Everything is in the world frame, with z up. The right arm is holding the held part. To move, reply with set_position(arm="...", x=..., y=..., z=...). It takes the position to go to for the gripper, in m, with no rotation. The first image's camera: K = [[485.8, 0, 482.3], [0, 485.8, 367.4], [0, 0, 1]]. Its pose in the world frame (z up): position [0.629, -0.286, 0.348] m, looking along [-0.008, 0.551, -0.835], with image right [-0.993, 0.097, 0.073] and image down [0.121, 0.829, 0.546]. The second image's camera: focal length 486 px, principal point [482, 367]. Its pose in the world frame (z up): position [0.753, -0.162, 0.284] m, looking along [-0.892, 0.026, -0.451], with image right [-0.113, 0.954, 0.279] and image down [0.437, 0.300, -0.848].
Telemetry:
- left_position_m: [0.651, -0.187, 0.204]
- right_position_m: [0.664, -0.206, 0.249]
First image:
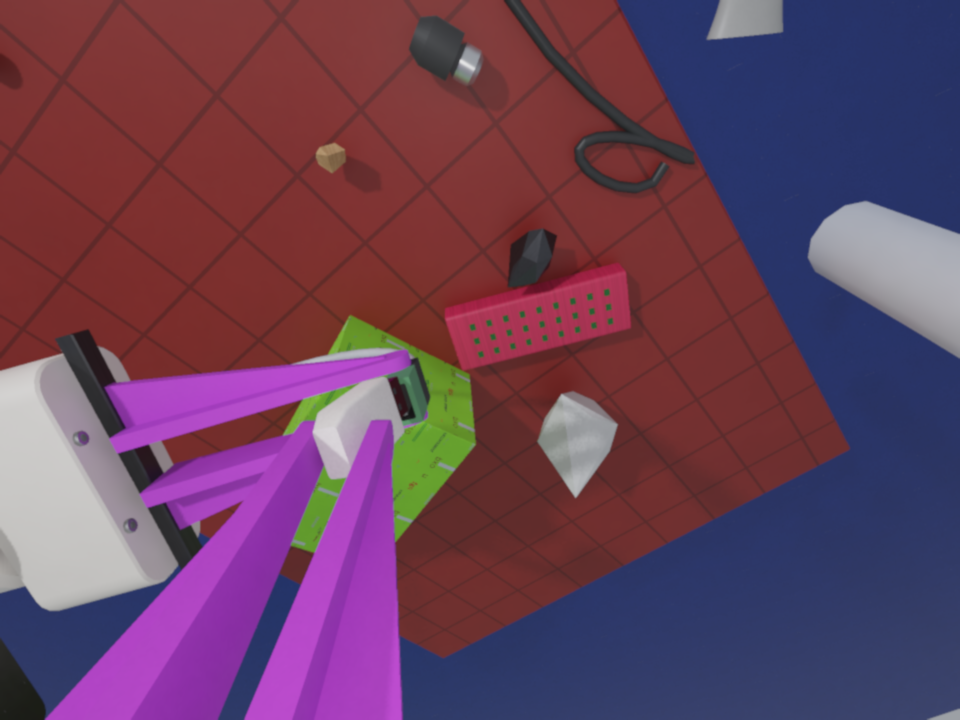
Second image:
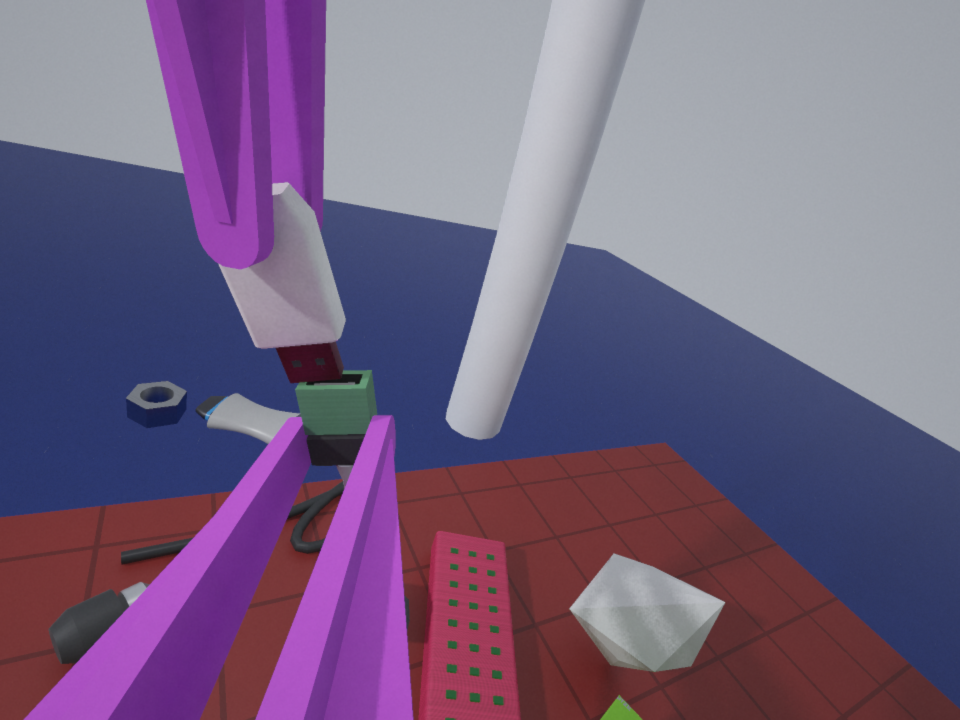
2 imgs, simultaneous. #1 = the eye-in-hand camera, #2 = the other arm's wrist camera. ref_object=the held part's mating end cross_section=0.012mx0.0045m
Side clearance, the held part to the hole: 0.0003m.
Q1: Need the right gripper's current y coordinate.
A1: -0.206
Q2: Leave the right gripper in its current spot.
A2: set_position(arm="right", x=0.664, y=-0.206, z=0.249)
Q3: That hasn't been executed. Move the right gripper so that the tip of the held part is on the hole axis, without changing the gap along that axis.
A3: set_position(arm="right", x=0.663, y=-0.203, z=0.250)
